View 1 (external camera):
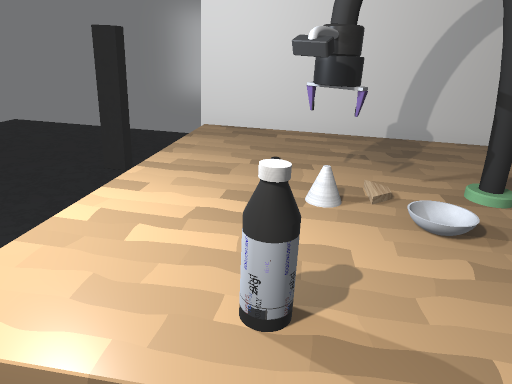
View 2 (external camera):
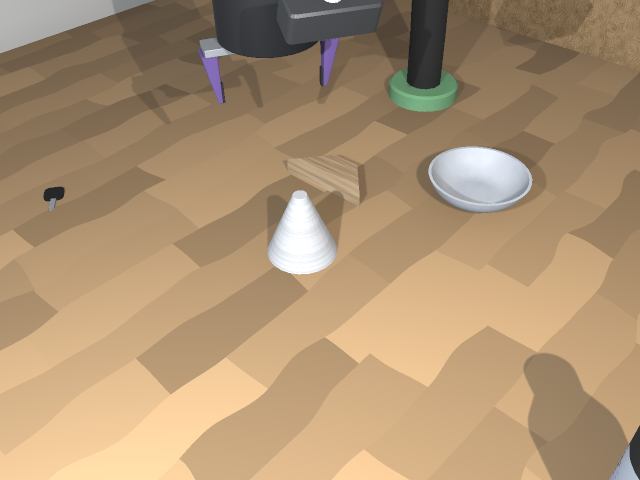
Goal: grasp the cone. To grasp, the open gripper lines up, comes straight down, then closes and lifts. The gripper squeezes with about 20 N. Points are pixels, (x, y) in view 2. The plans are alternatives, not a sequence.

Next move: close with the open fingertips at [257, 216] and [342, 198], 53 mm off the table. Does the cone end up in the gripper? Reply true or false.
true

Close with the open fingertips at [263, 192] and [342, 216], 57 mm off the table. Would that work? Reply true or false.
true

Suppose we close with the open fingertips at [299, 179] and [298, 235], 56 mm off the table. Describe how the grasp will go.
It's held firmly, and lifts cleanly.
